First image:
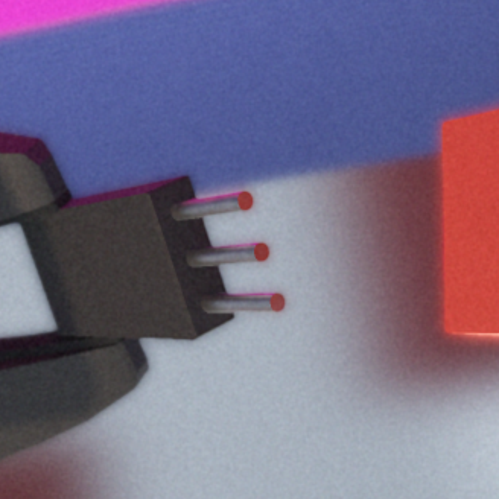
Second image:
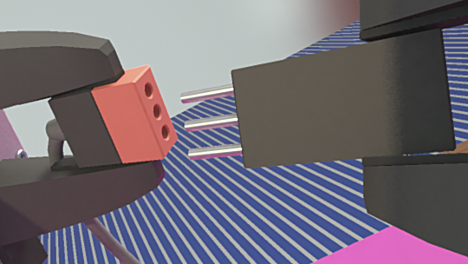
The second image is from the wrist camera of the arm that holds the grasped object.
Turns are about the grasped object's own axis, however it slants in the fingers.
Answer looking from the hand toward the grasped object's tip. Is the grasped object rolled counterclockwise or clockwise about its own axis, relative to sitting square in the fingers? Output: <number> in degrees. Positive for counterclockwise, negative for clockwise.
10

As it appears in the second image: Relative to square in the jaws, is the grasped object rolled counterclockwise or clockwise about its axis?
counterclockwise

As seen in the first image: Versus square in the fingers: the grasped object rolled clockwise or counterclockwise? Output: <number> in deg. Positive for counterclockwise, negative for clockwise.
-10

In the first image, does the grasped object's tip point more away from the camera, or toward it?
toward
